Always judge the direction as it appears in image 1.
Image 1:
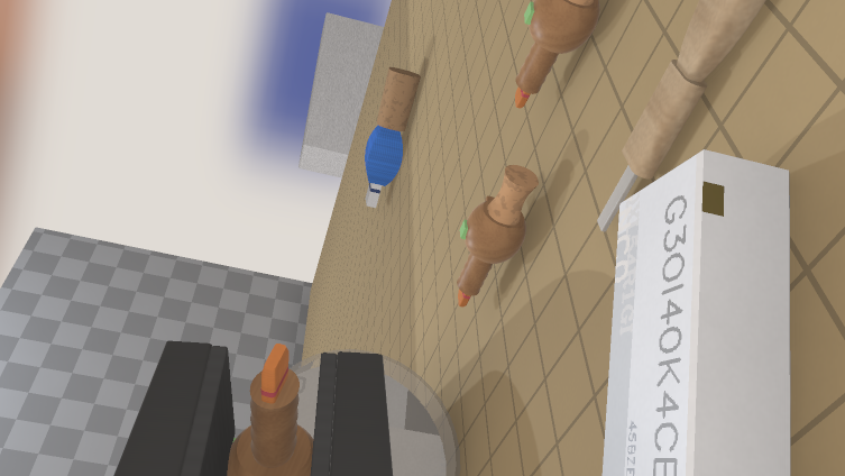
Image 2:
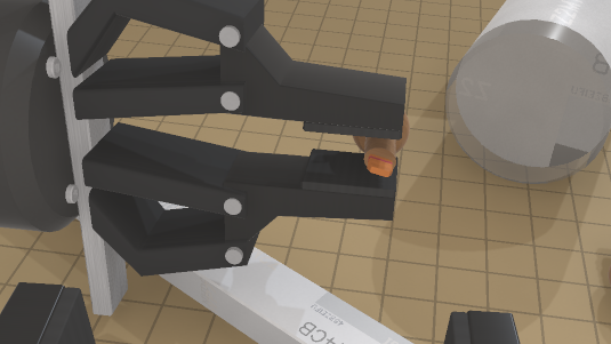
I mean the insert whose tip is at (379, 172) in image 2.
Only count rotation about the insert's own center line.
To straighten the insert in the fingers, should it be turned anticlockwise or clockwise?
Anticlockwise
